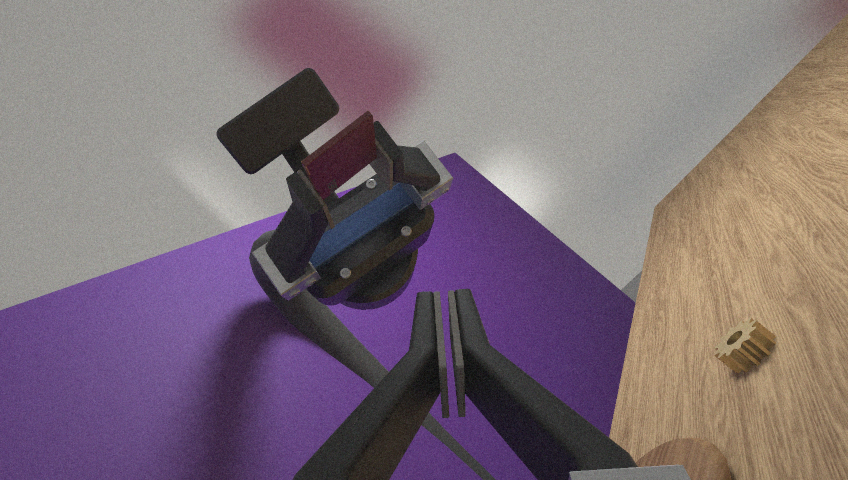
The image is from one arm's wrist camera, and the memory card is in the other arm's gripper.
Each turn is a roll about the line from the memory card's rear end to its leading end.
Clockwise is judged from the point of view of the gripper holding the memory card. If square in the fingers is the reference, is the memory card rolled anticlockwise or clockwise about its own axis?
clockwise
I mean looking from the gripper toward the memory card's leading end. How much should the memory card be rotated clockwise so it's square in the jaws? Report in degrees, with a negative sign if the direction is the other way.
-5
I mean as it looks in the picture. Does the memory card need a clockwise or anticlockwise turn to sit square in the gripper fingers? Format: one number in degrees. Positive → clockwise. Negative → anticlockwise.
+5
